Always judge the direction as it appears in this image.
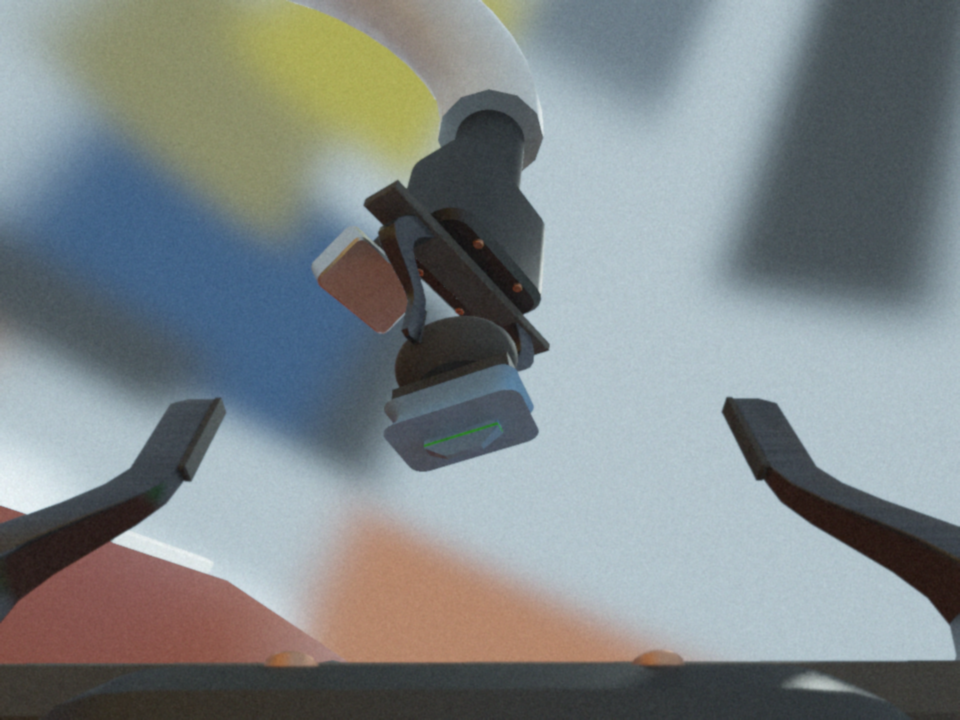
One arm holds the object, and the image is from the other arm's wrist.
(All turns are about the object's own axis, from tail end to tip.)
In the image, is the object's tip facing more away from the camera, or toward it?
toward

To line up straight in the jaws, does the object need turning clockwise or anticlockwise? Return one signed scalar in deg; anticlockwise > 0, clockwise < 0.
15
